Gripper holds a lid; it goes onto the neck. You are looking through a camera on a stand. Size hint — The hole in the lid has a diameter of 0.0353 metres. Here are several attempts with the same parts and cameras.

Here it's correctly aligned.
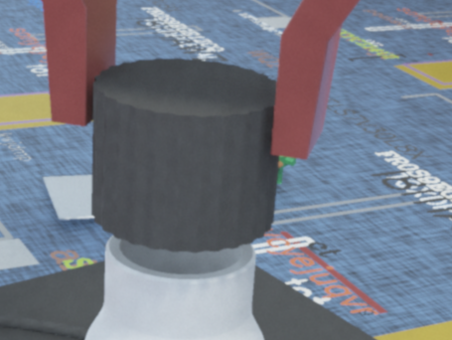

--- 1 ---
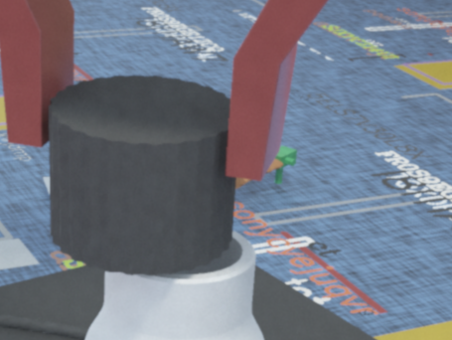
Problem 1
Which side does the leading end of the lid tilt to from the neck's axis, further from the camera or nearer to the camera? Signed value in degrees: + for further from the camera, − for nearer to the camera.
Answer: +3
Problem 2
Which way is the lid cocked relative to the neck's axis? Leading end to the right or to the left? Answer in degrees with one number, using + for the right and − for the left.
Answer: 0
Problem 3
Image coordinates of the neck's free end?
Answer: [181, 247]
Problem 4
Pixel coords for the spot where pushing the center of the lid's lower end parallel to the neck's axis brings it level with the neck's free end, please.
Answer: [141, 244]

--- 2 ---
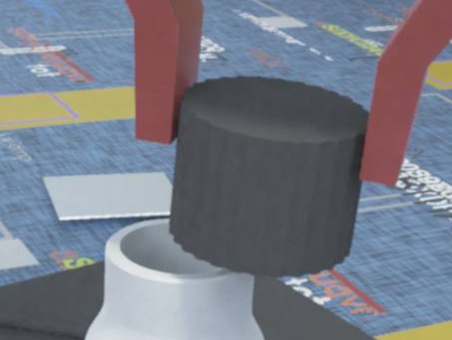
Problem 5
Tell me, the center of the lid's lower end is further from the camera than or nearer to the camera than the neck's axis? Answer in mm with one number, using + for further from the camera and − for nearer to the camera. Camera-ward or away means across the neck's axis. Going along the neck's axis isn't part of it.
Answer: -5.3
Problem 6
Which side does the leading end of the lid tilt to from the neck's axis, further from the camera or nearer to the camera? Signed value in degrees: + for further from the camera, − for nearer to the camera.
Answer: +1
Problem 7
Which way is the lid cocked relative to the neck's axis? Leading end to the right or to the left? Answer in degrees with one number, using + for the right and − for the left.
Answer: -3
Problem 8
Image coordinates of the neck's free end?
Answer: [181, 247]
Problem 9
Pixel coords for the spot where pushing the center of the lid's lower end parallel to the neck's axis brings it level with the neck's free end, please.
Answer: [258, 262]

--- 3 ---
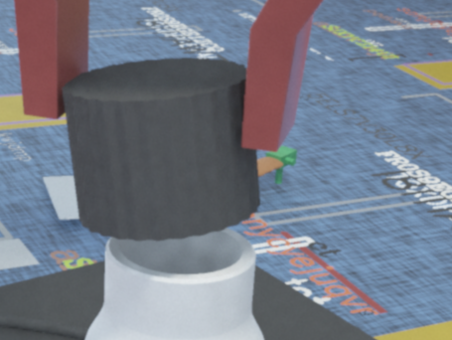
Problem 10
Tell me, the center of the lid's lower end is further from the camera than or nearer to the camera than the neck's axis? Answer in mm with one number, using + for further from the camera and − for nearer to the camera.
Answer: +1.6
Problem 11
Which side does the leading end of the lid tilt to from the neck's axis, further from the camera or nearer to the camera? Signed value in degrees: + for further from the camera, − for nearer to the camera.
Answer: -4
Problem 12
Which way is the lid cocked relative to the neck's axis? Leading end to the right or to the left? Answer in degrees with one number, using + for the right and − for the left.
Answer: +8
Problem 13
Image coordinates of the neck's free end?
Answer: [181, 247]
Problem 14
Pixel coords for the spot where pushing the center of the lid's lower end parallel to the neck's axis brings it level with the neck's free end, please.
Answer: [168, 243]

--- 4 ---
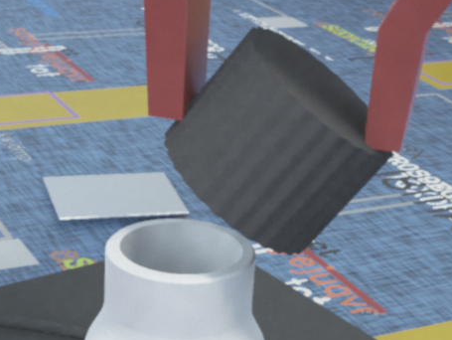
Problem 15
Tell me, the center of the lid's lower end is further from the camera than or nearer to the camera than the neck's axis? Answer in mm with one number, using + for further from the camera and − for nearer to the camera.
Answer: +1.7
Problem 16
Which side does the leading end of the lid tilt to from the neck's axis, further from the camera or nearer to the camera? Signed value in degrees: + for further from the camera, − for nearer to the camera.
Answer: +4
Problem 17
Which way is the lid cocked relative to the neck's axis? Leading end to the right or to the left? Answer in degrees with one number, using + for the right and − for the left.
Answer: -35
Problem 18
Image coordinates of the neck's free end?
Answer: [181, 247]
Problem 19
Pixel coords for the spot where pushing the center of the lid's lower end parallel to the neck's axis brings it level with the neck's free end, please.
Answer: [232, 247]
